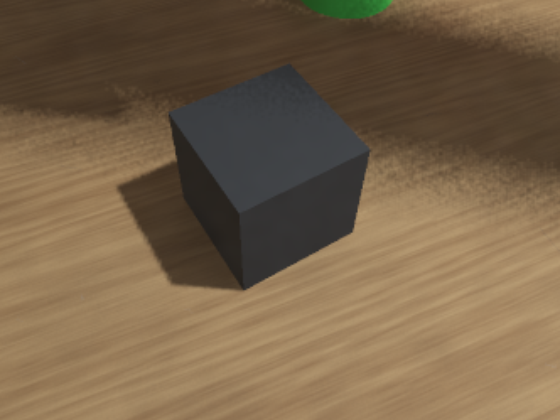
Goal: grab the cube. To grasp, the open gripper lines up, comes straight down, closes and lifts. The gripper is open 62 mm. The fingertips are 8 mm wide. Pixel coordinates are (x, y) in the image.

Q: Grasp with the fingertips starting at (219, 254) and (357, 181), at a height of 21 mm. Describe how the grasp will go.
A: It's held firmly, and lifts cleanly.
